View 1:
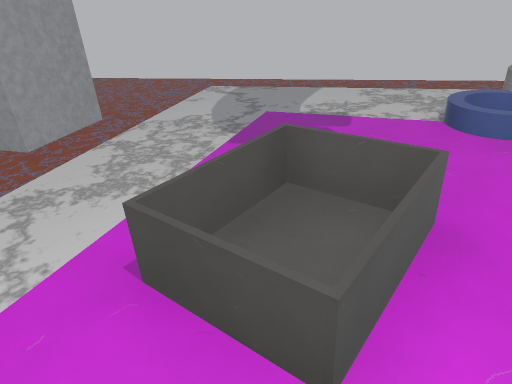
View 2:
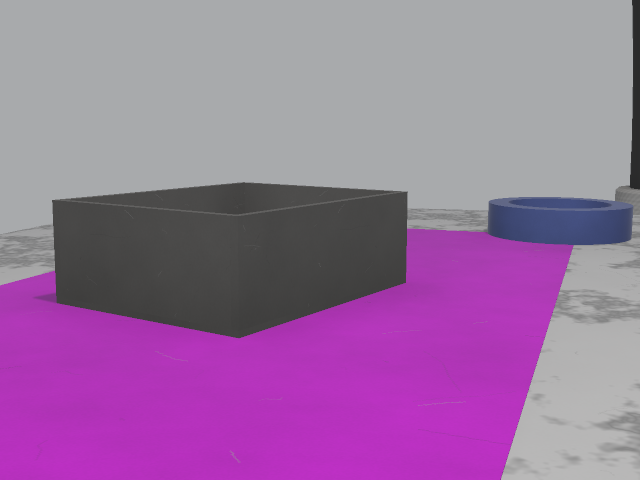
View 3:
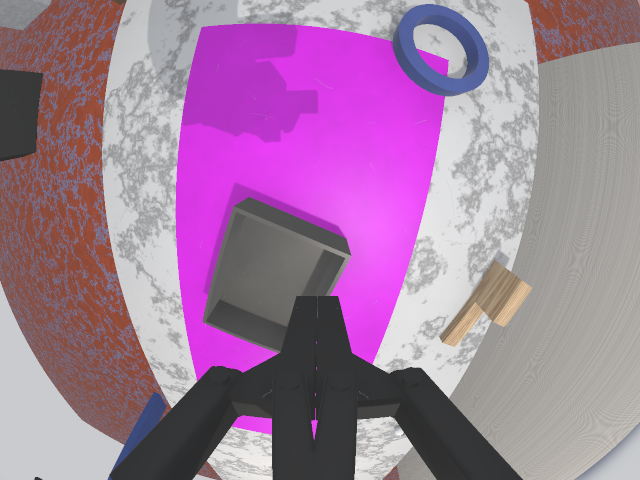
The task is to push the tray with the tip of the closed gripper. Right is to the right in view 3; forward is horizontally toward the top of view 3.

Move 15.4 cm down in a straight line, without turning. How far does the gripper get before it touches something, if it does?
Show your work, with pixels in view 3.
Path of the gripper's tip: (317, 307) to (319, 208)
Height above the table: 18.2 cm to 2.8 cm
Nothing is in the way.
Answer: All the way
